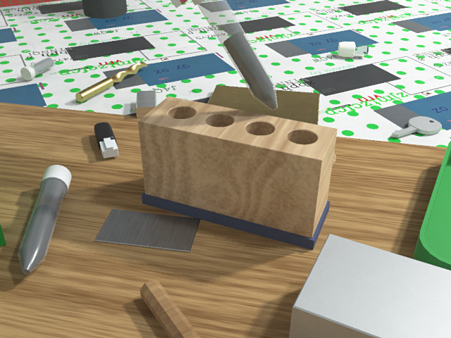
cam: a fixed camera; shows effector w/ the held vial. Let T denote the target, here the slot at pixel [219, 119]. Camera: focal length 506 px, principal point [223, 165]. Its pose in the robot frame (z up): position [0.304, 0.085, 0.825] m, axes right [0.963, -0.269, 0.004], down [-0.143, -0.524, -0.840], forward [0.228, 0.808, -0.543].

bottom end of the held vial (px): [275, 108]
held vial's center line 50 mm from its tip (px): [233, 39]
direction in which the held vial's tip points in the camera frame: [0.52, 0.78, 0.35]
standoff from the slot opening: 2.9 mm
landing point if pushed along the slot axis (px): [274, 113]

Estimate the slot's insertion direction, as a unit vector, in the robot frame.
[0.00, 0.00, -1.00]

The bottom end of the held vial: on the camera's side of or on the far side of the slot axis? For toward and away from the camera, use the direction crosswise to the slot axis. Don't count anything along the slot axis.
far side

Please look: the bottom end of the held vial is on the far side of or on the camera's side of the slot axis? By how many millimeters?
far side, 11.3 mm

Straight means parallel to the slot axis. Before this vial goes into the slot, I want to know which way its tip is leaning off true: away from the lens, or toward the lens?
Toward the lens

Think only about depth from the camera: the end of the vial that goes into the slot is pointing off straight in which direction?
Toward the camera

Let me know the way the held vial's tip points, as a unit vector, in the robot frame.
[0.47, -0.26, -0.84]

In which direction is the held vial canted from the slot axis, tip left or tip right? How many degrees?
right, 32°

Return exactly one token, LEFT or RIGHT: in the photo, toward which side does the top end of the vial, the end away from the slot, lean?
LEFT
